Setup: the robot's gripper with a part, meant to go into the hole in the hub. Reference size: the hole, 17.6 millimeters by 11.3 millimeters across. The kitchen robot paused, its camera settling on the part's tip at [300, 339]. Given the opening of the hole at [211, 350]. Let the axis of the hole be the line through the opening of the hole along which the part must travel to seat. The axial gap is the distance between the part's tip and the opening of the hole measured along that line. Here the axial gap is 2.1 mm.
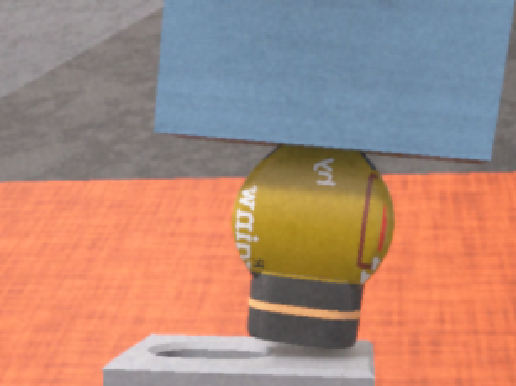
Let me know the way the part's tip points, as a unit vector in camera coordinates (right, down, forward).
[-0.09, 0.96, 0.27]

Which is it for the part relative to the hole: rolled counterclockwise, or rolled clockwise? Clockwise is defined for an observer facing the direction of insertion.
Clockwise

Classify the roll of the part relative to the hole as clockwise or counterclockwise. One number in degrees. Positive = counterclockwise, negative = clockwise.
-4

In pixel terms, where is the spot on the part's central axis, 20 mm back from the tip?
[316, 199]

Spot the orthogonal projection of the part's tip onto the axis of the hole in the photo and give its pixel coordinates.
[211, 336]

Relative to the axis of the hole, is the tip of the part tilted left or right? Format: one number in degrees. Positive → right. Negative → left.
-5

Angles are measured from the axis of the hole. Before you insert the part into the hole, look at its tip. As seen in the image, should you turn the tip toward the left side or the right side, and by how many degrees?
The right side, 5 degrees

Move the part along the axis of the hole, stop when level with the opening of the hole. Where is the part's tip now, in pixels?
[300, 353]

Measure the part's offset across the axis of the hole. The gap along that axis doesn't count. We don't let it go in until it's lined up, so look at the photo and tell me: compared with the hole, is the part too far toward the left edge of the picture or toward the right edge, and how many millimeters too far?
Toward the right edge, 13.2 mm

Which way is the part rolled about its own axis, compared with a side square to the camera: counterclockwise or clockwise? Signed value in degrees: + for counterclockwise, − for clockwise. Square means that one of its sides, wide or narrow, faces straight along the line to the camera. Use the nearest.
-7

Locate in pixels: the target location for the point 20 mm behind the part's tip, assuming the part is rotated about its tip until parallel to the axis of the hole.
[303, 199]

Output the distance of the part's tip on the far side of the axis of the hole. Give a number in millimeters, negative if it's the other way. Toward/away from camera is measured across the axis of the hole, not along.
-2.0

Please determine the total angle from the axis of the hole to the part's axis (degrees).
5
